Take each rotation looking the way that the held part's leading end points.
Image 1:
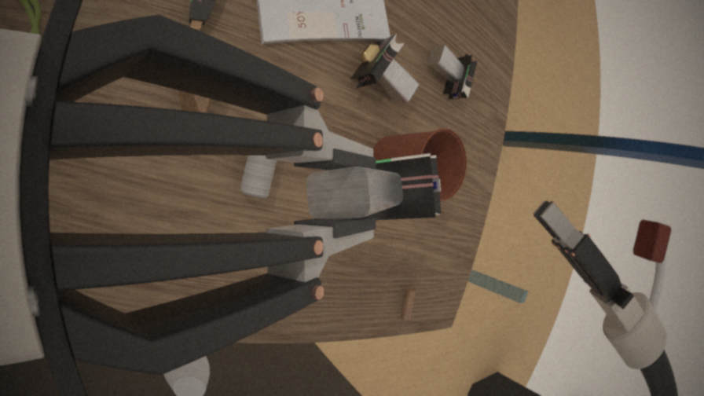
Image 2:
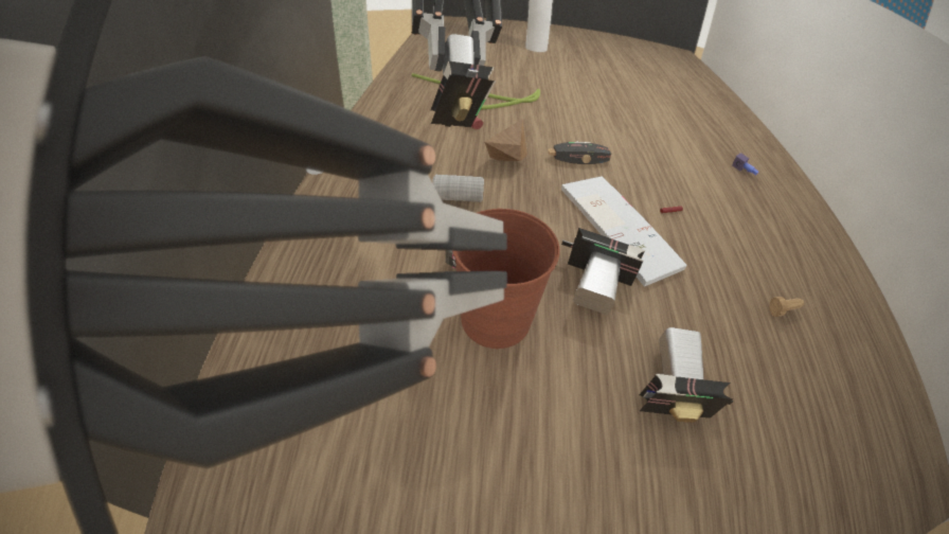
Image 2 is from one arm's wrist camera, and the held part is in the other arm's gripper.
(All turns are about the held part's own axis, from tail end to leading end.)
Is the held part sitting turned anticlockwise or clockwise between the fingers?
Anticlockwise
